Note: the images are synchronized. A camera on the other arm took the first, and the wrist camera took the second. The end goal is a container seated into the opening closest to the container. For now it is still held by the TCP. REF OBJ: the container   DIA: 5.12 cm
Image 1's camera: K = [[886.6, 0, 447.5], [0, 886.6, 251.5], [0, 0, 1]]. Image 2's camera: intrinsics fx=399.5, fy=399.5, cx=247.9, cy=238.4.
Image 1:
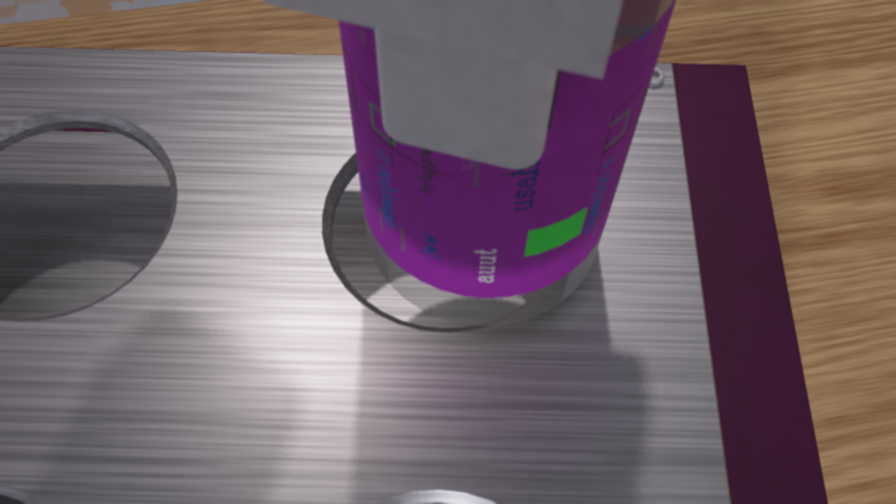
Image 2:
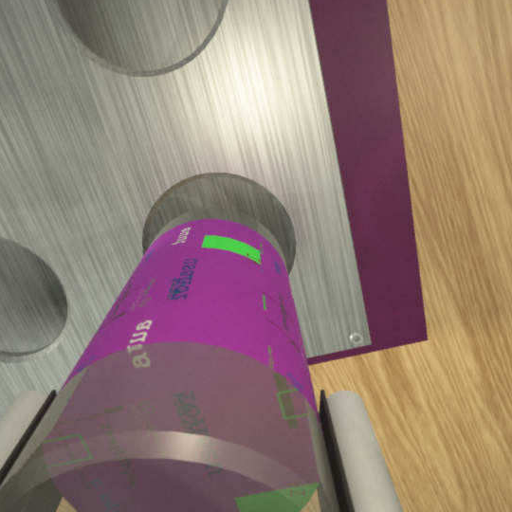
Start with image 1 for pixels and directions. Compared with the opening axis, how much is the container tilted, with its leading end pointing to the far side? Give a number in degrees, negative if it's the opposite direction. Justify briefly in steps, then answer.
Leading end at (482, 225)
20 mm back along its center line: (487, 173)
If it were straight, that would be at (486, 173)
The difference has a component of 0.1 px to the far side
At about 4.08 px/mm, that's 0.1 / 4.08 = 0.0 mm
Its back end leans asin(0.0 / 20) = 0° that way
Answer: 0
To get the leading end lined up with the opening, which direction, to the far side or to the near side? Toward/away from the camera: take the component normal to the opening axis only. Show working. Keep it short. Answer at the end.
Image 1: leading end at (482, 225), opening at (446, 218)
Image 2: leading end at (216, 272), opening at (219, 248)
Let g be the gap along the axis, d the offset away from image 1's camera, and s the offset to the right in image 1
s ≈ 8.1 mm
In image 1 it looks -1.3 mm out along the axis: 0.53 g + 0.85 d - 0.03 s = -1.3
In image 2 it looks 8.9 mm out along the axis: 0.38 g - 0.38 d + 0.85 s = 8.9
Solving: g = 2.5 mm, d = -2.8 mm
Answer: Far side
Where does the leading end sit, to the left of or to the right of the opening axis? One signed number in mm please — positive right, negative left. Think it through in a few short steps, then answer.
Leading end at (482, 225), opening at (446, 218)
Gap along the axis ≈ 2.6 mm
Pushed straight in, it lands at (482, 231)
Its miss has a component of 35.8 px right
Scale that way ≈ 4.44 px/mm
Offset = 35.8 / 4.44 = 8.1 mm
Answer: 8.1
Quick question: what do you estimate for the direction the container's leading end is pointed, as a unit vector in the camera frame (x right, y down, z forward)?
[-0.01, 0.50, 0.87]
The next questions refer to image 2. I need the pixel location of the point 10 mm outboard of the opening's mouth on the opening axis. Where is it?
(217, 259)
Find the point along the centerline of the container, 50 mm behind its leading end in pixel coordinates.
(202, 358)
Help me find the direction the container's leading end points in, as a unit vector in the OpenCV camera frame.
[0.00, -0.35, 0.94]
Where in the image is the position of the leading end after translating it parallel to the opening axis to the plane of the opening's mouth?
(217, 269)
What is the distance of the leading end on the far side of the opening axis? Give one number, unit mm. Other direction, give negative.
8.5
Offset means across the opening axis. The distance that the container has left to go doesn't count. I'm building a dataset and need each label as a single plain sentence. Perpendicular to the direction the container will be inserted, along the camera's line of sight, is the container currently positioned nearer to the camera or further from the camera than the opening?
It is positioned further from the camera.
